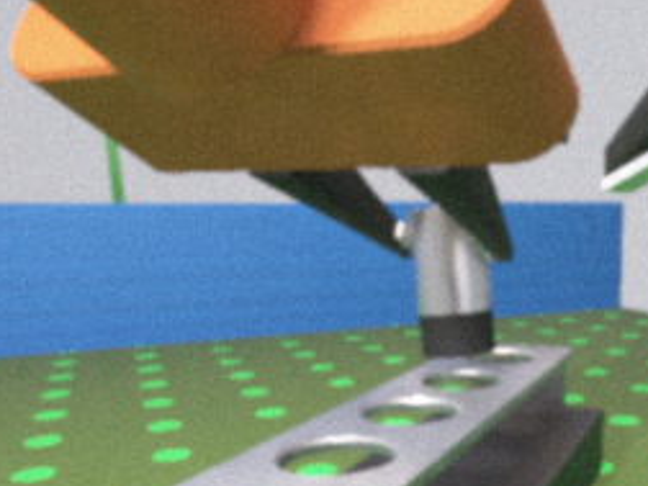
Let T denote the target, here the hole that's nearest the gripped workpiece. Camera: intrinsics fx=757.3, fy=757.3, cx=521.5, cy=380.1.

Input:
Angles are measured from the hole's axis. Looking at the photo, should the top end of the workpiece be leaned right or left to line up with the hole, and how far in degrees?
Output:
Right, 4.0°

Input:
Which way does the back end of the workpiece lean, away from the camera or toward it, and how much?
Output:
Away from the camera, 3.6 degrees.
